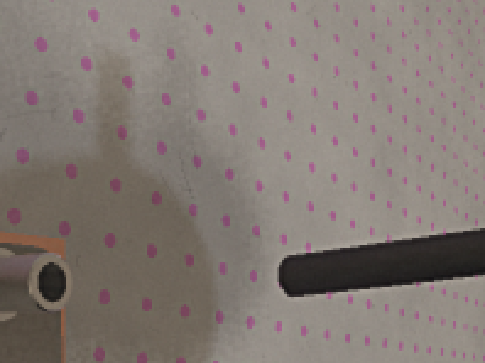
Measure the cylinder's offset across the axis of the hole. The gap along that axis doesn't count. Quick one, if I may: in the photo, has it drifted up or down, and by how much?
Down, 1 mm
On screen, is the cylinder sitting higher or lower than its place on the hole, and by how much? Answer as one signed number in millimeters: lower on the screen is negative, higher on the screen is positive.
-1 mm
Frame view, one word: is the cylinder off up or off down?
down
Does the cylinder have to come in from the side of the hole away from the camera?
Yes
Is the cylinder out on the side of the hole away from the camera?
Yes
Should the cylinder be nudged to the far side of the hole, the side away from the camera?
No
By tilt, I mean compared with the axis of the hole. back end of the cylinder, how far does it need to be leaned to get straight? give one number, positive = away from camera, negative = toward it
-2.6°
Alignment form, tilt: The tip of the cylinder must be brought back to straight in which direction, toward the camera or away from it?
The tip must be brought back 2.6° away from the camera.
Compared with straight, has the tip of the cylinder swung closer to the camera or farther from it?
closer
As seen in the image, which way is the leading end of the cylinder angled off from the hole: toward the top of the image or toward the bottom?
bottom
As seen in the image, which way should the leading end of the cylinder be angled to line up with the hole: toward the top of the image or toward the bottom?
top
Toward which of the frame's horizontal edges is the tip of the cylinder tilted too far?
Toward the bottom edge
